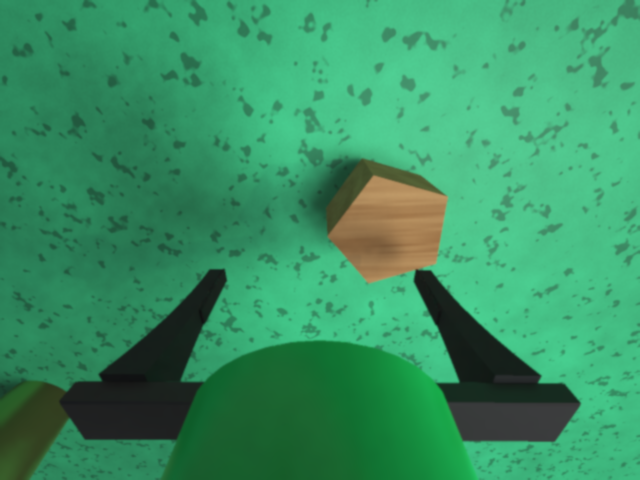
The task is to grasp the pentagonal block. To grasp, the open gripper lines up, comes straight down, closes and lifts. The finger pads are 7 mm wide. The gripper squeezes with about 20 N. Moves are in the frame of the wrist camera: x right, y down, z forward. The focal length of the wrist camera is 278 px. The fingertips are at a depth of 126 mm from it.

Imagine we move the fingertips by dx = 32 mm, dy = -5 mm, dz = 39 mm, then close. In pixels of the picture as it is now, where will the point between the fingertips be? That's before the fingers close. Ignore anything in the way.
[374, 258]

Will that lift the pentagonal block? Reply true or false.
false

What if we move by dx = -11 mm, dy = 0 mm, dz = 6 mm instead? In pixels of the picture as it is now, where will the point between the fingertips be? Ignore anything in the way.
[297, 273]

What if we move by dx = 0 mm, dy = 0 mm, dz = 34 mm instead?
[320, 267]

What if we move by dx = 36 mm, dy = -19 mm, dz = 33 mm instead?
[383, 233]

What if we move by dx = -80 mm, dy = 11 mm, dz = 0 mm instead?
[143, 299]

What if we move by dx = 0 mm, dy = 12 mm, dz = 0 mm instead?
[320, 302]

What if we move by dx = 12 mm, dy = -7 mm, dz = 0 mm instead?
[346, 259]

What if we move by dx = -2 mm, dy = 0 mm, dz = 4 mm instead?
[314, 273]
